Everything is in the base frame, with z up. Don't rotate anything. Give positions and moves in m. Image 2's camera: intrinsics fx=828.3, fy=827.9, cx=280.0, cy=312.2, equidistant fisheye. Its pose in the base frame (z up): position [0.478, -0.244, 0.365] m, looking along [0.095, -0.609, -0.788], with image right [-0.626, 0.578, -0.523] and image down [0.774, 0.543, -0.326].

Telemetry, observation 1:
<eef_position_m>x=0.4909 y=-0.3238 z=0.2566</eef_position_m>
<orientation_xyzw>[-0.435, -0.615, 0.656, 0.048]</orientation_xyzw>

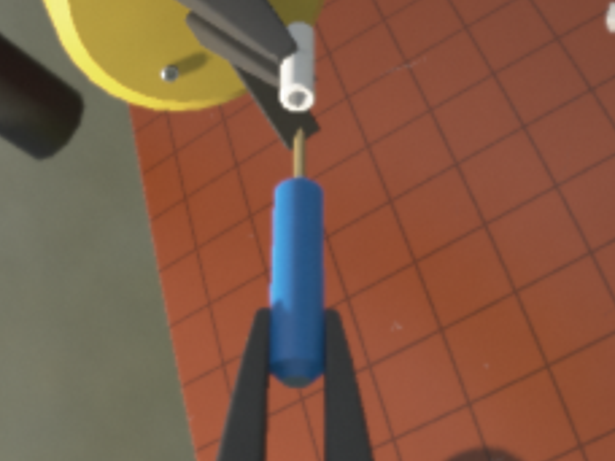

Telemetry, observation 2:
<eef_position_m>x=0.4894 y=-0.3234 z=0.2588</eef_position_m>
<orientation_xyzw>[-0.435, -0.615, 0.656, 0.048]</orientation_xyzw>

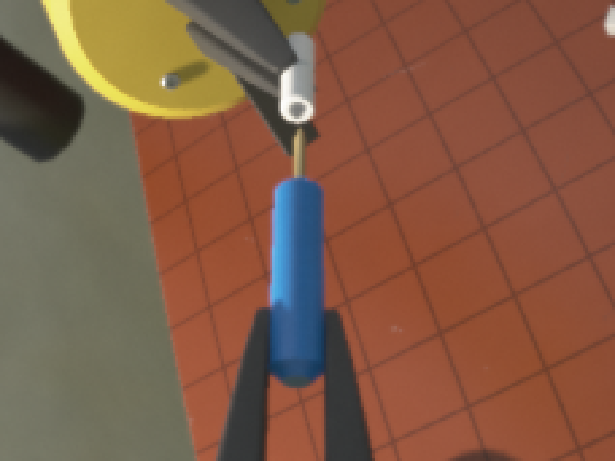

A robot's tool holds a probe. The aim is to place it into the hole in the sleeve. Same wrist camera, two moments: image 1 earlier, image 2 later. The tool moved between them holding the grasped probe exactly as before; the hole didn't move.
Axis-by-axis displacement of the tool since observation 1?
x=-0.0015 y=0.0004 z=0.0022
